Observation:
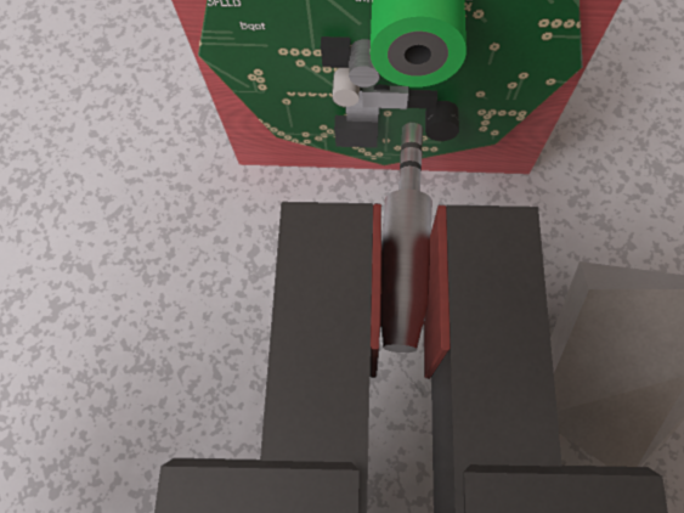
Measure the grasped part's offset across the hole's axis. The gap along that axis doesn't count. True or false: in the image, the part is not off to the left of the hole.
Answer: False
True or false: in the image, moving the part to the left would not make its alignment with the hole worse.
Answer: False
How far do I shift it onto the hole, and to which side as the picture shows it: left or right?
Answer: 0.7 mm to the right
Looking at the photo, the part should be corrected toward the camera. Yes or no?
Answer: Yes
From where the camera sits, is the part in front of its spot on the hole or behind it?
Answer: behind
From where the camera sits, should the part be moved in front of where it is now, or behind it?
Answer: in front
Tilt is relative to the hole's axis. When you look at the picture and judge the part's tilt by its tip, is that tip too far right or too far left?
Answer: The tip is too far right.
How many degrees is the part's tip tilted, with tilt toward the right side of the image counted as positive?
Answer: 2°
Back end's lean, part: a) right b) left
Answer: b
